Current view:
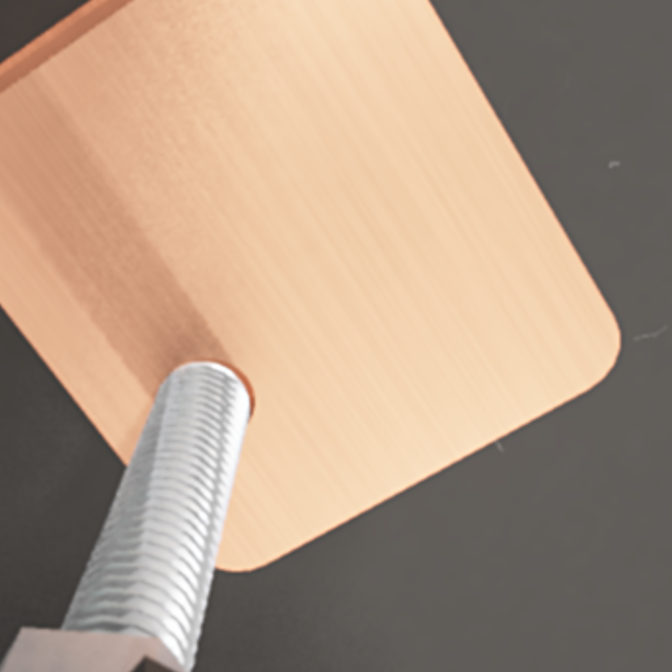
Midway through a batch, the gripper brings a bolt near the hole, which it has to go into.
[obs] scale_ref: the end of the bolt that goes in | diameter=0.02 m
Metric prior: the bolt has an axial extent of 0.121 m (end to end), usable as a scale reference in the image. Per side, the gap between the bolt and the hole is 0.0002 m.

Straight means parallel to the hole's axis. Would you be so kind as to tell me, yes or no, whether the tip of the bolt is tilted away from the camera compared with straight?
Yes
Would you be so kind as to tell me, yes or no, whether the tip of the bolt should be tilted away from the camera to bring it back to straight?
No
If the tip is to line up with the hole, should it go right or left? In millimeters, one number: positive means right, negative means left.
0.7
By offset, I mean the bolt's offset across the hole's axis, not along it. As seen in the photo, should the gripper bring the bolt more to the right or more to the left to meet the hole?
It should bring it more to the right.
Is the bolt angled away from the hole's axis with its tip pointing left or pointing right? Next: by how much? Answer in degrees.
right, 8 deg
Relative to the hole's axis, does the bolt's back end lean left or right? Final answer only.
left
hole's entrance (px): (207, 401)
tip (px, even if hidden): (203, 402)
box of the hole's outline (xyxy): [159, 358, 254, 443]
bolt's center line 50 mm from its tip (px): (164, 526)
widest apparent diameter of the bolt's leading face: 86 px
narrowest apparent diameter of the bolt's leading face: 76 px
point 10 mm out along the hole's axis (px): (207, 424)
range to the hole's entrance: 24.8 cm
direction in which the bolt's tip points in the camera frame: [0.18, -0.34, 0.92]
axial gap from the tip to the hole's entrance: 1.5 mm
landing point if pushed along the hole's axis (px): (203, 399)
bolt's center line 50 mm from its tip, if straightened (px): (206, 535)
